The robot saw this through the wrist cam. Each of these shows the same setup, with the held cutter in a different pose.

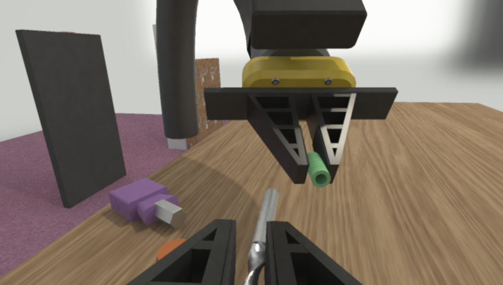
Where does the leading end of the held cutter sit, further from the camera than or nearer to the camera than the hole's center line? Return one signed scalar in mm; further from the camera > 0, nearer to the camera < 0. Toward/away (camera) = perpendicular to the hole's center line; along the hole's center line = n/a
-15.0

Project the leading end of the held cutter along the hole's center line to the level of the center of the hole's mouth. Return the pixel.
(269, 163)

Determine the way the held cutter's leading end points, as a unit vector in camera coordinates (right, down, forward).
[0.18, -0.34, 0.92]

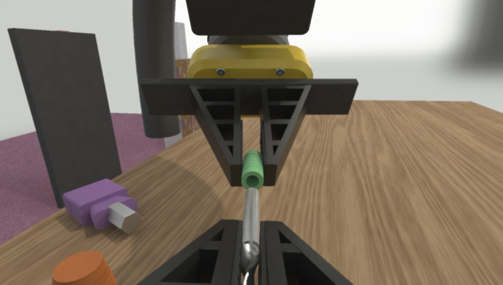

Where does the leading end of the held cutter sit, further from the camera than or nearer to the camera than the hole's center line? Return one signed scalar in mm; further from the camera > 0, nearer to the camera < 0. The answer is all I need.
-0.1

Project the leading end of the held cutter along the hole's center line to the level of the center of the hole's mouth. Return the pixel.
(252, 181)

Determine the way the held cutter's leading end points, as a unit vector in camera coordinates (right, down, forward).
[0.02, -0.35, 0.94]

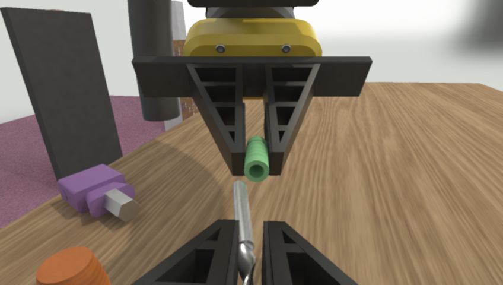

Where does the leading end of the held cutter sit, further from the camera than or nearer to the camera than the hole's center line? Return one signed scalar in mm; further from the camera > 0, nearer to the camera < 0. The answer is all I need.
5.9

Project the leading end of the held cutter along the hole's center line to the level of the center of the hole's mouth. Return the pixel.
(239, 183)

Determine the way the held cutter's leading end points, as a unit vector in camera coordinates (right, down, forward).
[-0.10, -0.45, 0.89]

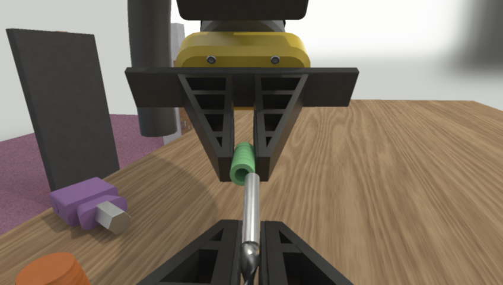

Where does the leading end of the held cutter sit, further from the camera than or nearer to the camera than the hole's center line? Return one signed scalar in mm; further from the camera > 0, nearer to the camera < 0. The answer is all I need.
0.4

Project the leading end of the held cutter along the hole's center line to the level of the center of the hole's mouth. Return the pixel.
(252, 176)

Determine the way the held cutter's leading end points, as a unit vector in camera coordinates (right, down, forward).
[0.02, -0.55, 0.84]

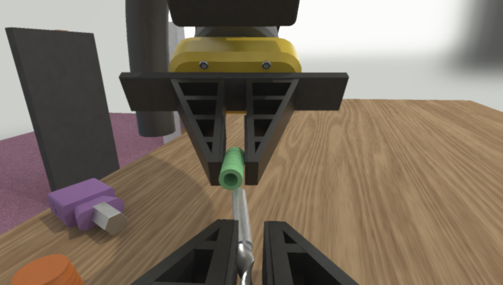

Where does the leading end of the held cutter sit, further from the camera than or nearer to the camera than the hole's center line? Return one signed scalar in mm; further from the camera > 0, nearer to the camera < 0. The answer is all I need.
3.5

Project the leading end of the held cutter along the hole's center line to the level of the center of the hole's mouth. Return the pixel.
(239, 189)

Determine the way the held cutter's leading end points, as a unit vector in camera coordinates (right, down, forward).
[-0.09, -0.35, 0.93]
